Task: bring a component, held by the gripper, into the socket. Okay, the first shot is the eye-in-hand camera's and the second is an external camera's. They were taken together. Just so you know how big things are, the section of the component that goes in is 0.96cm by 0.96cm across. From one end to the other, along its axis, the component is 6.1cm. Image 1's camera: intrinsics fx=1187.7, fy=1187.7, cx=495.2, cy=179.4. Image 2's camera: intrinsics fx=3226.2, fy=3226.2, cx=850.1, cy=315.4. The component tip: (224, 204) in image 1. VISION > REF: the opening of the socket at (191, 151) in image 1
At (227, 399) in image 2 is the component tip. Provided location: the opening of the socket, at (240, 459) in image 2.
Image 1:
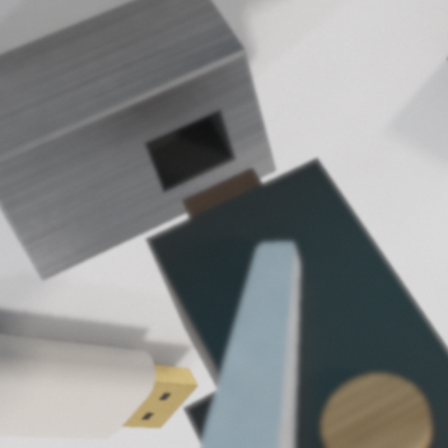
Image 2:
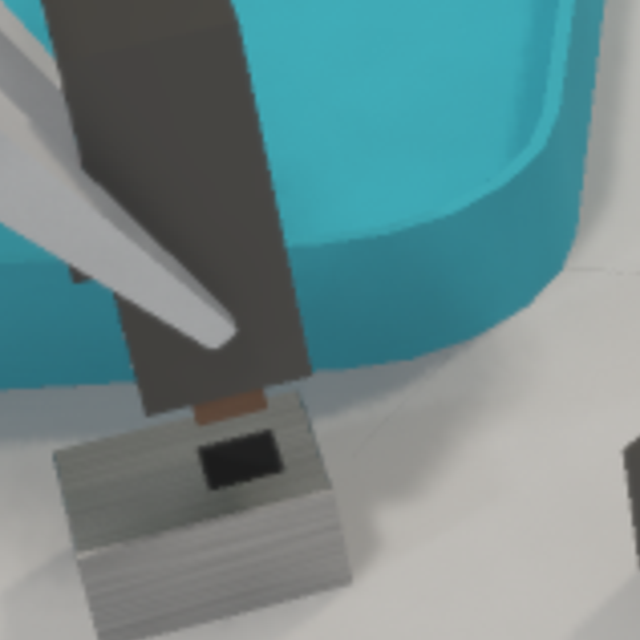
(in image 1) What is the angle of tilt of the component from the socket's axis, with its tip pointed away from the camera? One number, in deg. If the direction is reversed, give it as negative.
0
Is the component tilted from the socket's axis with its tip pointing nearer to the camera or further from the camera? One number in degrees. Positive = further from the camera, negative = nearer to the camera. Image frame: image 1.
0
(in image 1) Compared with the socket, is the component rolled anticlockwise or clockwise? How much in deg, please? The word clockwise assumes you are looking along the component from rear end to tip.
0°
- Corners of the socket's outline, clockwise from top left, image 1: (147, 143), (219, 111), (233, 159), (165, 190)
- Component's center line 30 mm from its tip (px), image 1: (332, 383)
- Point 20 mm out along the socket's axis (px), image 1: (256, 258)
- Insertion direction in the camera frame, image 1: [-0.53, -0.67, 0.52]
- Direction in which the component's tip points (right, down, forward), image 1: [-0.53, -0.67, 0.52]
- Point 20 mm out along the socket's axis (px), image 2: (213, 340)
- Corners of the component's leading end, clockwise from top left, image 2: (187, 389), (254, 372), (266, 409), (198, 426)
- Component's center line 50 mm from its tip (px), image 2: (154, 80)
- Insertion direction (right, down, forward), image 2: [0.07, 0.81, 0.58]
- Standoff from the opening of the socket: 10 mm
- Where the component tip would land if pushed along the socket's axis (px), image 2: (240, 459)
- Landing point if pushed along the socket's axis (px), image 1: (191, 151)
